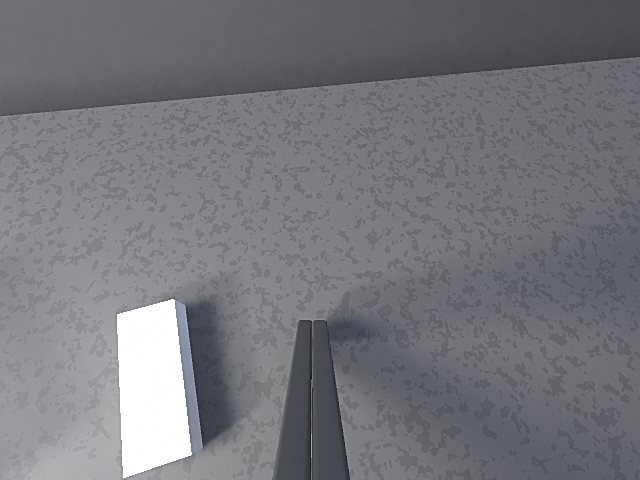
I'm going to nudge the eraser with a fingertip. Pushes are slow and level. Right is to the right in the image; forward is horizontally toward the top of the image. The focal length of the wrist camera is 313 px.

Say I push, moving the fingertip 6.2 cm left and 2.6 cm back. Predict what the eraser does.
It slides, and turns clockwise by about 45° (seen from above).

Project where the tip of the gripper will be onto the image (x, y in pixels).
[140, 406]

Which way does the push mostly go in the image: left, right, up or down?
left

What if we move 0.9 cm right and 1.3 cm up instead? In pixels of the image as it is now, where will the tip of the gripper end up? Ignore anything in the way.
[336, 327]
